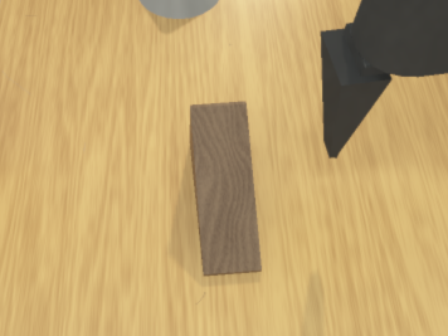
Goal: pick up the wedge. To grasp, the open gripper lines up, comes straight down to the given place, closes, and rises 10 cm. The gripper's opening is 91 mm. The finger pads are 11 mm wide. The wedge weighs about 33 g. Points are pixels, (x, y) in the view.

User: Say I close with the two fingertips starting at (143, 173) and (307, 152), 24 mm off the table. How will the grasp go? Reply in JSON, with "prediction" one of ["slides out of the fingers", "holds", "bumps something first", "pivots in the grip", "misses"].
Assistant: {"prediction": "holds"}
